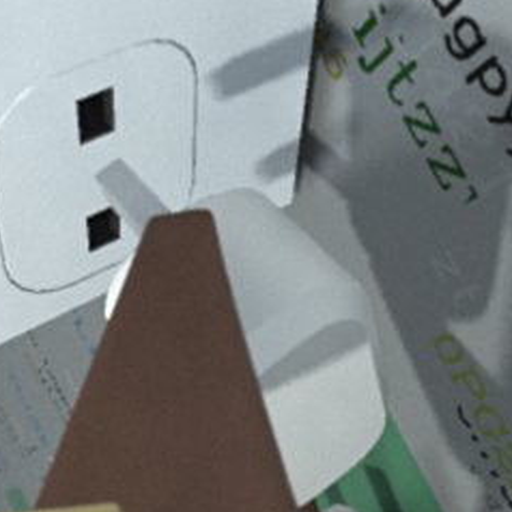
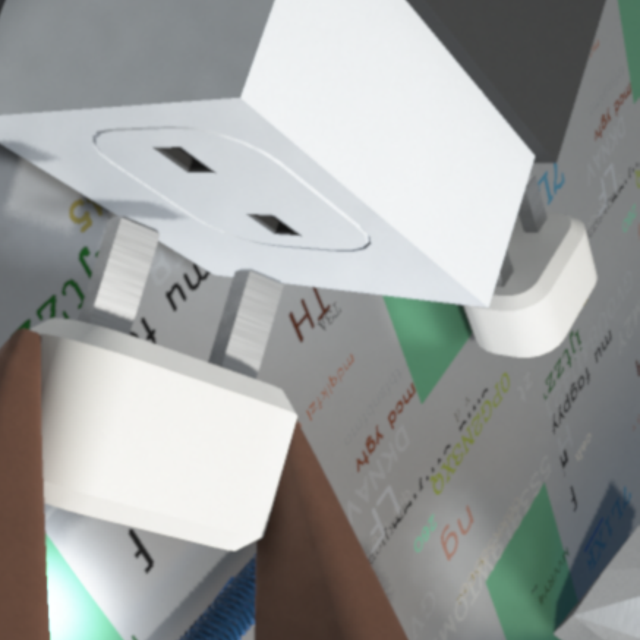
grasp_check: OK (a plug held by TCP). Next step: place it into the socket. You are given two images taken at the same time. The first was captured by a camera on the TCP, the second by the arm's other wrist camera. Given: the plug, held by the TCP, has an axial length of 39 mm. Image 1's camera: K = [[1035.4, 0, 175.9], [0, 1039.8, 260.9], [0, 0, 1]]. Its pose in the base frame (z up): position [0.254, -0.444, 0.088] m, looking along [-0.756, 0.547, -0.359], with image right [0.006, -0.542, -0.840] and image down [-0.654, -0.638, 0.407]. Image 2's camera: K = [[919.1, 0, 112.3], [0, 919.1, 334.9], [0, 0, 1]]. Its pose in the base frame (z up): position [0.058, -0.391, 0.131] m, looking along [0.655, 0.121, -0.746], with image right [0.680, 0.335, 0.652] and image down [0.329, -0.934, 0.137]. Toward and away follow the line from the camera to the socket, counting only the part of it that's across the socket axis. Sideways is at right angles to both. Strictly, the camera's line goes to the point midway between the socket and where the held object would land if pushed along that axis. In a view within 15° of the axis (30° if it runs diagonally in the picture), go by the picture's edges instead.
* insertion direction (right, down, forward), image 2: [0.34, -0.93, 0.12]

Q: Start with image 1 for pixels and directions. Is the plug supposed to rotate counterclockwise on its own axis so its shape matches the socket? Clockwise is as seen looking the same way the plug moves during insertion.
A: no

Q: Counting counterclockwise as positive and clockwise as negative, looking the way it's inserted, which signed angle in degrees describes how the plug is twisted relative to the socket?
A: 16.3°
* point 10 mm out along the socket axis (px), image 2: [209, 257]
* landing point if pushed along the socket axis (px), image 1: [102, 185]
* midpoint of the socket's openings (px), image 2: [231, 194]
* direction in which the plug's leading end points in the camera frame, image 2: [0.29, -0.95, 0.08]

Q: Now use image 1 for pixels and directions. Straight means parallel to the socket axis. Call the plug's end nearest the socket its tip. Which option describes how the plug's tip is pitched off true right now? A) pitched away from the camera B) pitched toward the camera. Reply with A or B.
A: A

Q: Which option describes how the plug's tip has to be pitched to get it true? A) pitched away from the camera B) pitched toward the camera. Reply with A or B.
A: B
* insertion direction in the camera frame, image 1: [-0.54, -0.64, 0.55]
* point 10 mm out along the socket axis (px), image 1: [136, 218]

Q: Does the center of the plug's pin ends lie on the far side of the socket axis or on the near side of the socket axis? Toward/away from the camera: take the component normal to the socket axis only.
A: far side

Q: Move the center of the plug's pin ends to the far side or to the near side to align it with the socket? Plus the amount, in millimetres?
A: 2.0 mm to the near side
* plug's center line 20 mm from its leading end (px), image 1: [219, 319]
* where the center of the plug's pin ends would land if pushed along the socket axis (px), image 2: [221, 187]
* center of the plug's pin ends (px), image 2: [200, 249]
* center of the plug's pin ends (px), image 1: [137, 228]
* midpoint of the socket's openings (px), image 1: [100, 175]
